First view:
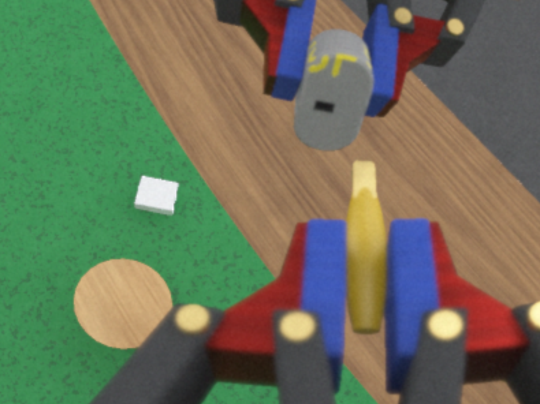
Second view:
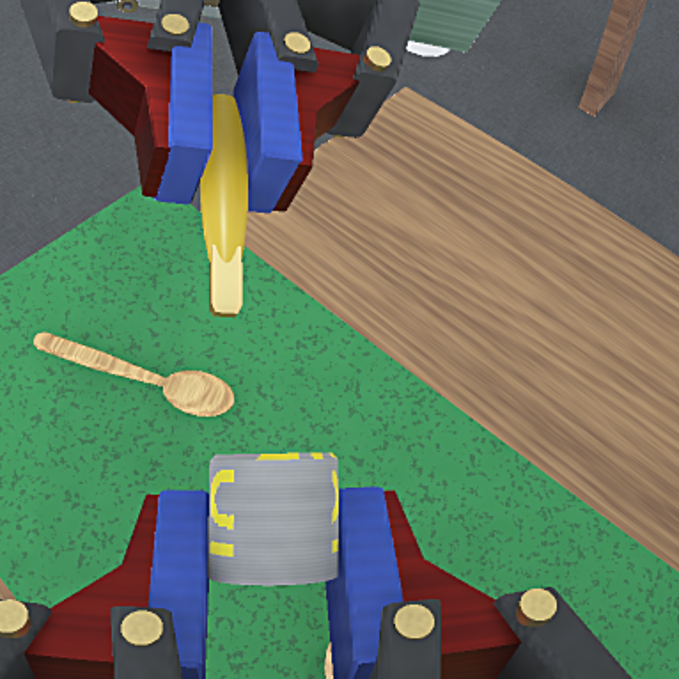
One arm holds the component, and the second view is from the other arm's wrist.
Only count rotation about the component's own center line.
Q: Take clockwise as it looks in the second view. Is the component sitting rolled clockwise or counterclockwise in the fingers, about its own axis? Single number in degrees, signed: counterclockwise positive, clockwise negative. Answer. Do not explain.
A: 3
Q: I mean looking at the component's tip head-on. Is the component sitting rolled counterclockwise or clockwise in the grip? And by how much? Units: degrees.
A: 3° counterclockwise
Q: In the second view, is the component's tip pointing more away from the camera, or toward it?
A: toward
